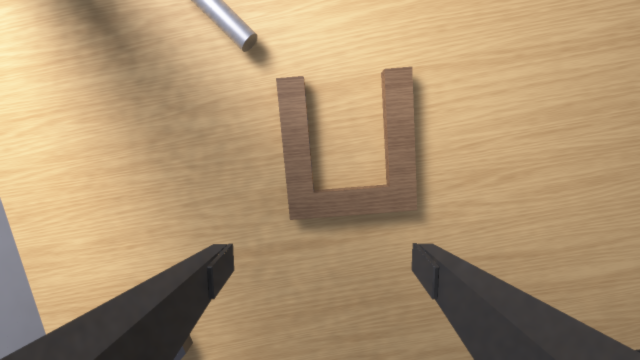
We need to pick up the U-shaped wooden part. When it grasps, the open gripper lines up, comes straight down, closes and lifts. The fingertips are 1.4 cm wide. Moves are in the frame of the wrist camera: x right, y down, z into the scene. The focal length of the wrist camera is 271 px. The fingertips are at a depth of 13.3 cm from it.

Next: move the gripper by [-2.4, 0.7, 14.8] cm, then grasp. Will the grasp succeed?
No.
